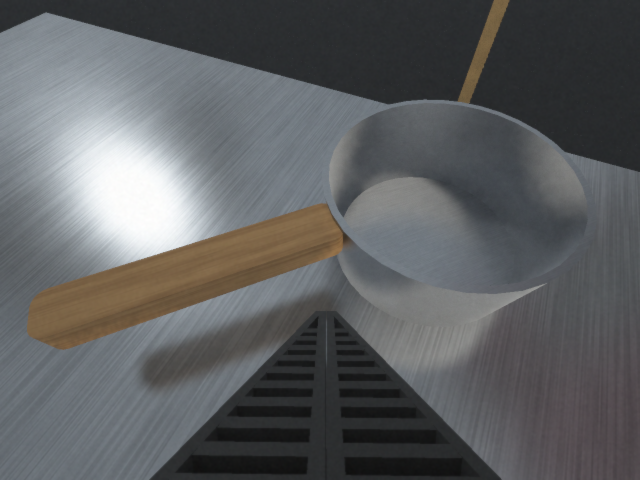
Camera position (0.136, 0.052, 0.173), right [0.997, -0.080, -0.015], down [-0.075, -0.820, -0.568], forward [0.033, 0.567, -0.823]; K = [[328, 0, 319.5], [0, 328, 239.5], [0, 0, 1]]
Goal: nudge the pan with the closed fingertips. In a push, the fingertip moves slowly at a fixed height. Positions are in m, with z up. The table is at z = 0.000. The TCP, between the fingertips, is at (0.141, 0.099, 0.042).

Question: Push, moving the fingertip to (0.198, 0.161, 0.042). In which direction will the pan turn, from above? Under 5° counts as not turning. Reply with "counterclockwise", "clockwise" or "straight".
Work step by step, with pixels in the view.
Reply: The push goes from (326, 326) to (425, 203).
In the view, it goes mostly up.
The center of mass is at (418, 223). Projected to the push's height, it's at (427, 201).
The push's line passes through the center of mass.
Pushing up, through the center of mass, slides it with almost no turn.
Answer: straight

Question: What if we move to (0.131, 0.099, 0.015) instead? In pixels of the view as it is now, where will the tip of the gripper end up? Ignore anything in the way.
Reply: (306, 347)

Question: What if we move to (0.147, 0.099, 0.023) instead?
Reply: (340, 339)
